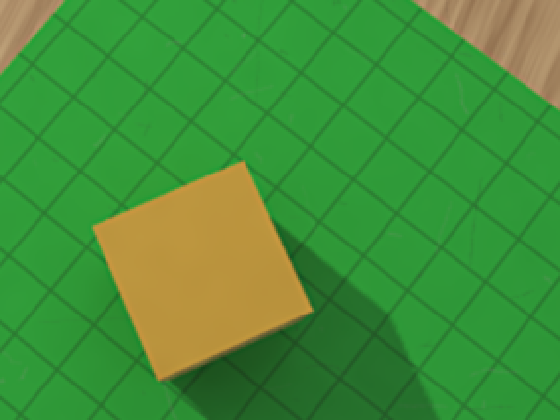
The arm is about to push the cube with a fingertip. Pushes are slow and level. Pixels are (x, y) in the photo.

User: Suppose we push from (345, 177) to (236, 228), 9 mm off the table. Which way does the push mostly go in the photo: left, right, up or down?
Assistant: left

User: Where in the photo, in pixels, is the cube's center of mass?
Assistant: (203, 277)

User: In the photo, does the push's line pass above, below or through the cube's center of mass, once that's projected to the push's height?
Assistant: Above it

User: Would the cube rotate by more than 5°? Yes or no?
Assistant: Yes
